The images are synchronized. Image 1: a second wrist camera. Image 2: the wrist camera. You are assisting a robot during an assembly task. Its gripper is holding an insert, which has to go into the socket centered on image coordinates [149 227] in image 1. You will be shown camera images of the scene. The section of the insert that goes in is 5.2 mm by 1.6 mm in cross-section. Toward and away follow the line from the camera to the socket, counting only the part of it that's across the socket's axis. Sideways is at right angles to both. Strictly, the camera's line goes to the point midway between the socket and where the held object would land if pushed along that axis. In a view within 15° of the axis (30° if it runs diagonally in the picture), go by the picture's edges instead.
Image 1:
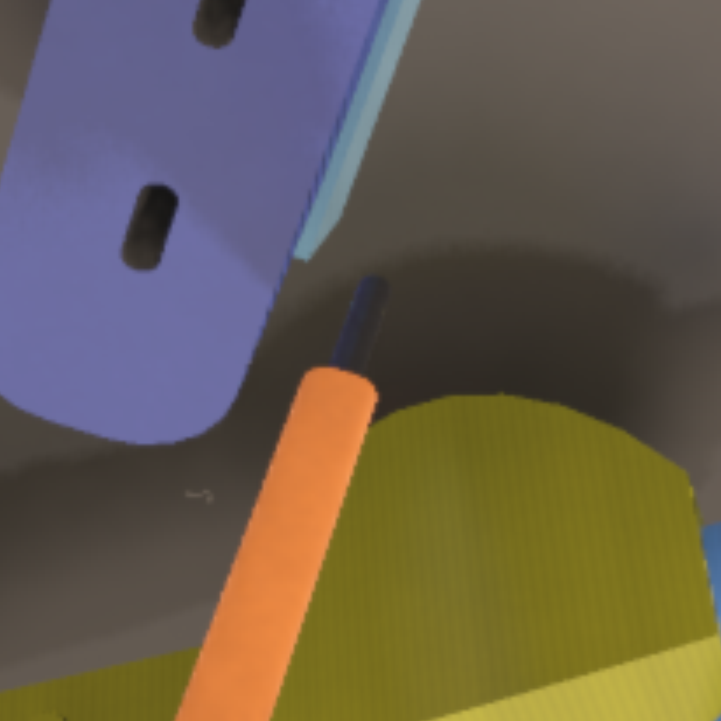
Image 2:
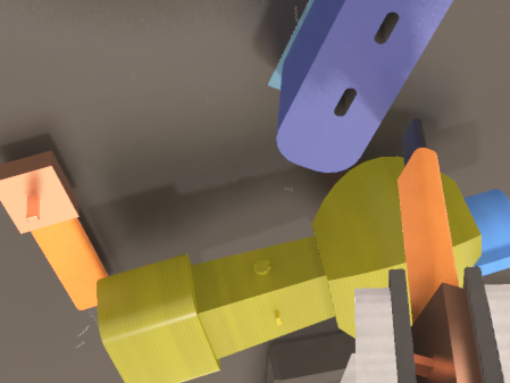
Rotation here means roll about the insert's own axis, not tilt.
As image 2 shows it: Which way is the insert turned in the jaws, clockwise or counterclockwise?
clockwise

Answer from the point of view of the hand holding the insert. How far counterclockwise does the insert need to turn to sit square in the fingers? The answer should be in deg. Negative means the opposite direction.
+24.6

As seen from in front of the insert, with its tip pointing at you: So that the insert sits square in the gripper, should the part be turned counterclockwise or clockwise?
clockwise
